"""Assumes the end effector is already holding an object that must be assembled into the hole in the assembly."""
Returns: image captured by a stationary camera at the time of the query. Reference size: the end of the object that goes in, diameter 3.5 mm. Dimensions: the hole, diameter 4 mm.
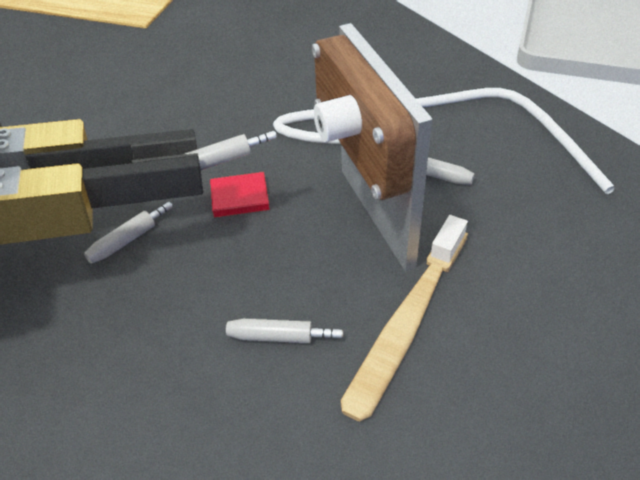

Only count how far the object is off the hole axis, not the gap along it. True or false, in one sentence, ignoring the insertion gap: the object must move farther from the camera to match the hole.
False, it must not move farther from the camera.
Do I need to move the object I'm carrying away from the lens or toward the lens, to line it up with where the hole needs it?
I need to move it toward the lens.
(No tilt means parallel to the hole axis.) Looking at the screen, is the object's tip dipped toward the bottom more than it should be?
No
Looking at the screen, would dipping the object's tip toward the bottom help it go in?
Yes
